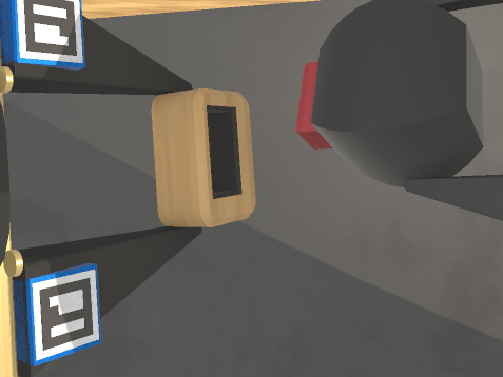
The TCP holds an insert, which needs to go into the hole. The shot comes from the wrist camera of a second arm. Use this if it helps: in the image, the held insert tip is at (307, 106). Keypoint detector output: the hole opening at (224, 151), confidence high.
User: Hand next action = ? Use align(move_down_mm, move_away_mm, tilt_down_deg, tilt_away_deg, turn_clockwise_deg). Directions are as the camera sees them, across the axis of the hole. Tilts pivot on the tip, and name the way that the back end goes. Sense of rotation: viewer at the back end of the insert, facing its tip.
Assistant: align(9.8, -6.4, 0, 0, -26)
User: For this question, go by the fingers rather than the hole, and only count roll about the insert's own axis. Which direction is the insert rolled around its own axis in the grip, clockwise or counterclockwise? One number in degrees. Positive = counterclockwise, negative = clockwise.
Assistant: -25.6
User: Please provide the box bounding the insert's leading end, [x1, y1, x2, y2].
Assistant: [295, 66, 318, 147]
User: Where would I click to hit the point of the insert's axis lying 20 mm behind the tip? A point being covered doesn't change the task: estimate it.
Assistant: (384, 97)
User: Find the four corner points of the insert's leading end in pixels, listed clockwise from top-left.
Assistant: (304, 66), (318, 84), (311, 147), (295, 131)
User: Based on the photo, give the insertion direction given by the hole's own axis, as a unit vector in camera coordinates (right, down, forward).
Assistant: [-0.82, 0.08, 0.56]
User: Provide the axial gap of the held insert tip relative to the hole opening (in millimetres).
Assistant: 23
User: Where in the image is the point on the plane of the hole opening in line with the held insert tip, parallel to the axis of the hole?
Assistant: (233, 115)
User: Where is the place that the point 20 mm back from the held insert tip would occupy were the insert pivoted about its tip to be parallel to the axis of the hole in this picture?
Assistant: (384, 97)
